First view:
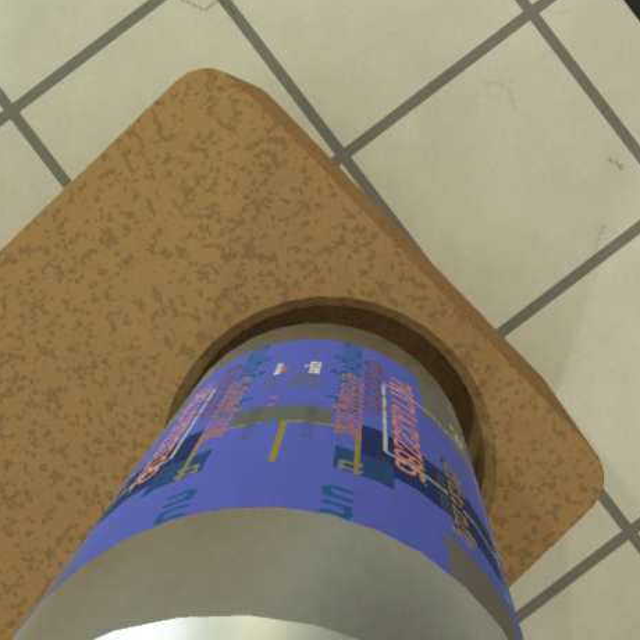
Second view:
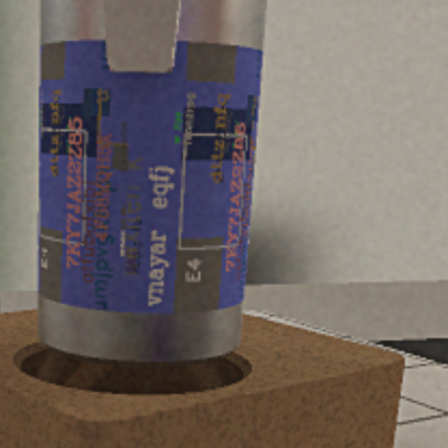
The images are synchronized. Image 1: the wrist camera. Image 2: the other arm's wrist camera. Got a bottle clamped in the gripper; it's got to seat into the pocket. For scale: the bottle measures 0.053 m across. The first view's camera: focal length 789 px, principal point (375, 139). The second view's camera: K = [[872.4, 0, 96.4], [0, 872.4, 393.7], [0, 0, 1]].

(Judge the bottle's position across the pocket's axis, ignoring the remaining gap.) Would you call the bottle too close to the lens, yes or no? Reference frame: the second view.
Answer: No
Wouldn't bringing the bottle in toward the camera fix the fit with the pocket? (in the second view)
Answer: Yes
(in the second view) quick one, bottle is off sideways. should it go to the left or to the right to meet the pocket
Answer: to the left
